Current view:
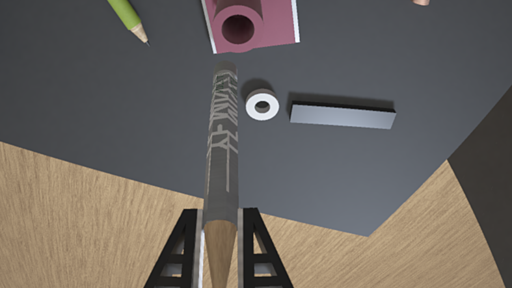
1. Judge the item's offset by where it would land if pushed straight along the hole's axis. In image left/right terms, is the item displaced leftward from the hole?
Yes
